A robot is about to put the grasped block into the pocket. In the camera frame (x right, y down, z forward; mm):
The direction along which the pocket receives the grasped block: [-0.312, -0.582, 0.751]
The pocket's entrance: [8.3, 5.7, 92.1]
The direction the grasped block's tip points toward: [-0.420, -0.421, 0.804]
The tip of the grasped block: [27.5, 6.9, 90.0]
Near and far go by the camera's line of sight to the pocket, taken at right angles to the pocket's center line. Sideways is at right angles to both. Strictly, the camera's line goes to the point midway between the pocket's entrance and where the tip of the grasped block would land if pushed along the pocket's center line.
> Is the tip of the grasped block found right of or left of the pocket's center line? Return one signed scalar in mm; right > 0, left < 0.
14.9
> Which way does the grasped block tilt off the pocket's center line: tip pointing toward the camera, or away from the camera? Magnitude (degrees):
Away, 4 degrees
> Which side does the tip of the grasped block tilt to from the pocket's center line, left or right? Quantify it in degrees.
Left, 11 degrees
